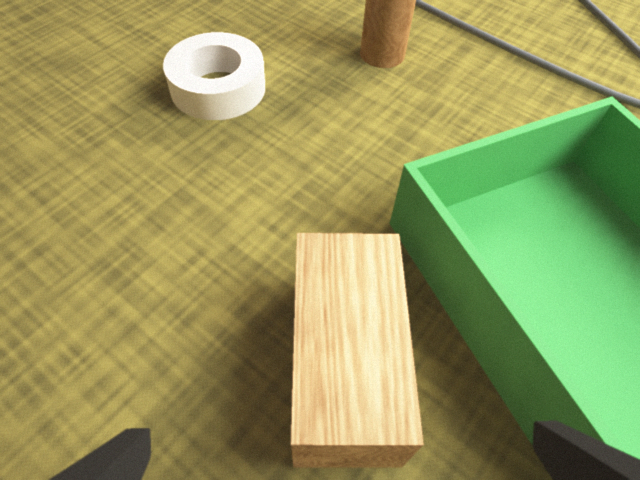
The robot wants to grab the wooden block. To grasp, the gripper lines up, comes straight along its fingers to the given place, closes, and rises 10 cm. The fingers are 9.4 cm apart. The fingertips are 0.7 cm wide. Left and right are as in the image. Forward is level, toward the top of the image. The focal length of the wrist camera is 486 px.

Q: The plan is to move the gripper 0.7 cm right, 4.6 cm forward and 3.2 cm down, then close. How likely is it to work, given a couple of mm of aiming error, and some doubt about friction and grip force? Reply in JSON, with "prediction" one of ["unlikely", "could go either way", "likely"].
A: {"prediction": "likely"}

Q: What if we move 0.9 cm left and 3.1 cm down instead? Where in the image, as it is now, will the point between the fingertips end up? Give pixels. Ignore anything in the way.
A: (308, 461)
